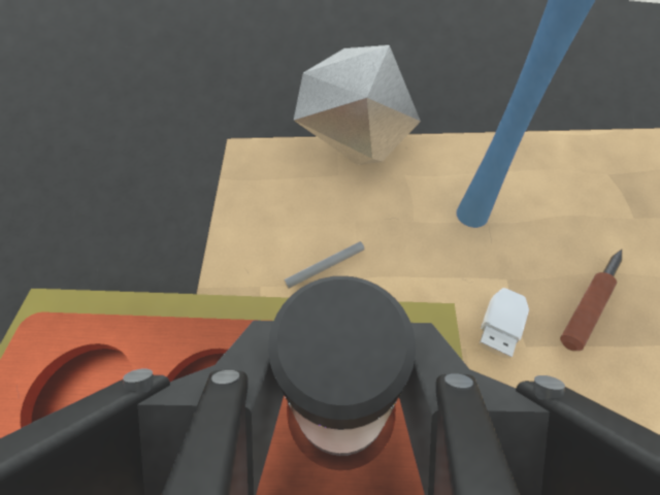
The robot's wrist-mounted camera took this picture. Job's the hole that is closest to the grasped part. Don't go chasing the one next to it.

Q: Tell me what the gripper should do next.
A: It's lined up and straight, so push it straight in.
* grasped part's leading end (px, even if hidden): (341, 405)
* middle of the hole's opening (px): (341, 407)
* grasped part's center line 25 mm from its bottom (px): (341, 386)
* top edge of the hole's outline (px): (340, 353)
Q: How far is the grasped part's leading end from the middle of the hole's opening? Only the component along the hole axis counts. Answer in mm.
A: Hard to tell from nearly end-on: roughly 1 to 16 mm. A look from the side would help.
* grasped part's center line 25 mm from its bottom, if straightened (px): (341, 386)
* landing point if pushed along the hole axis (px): (341, 408)
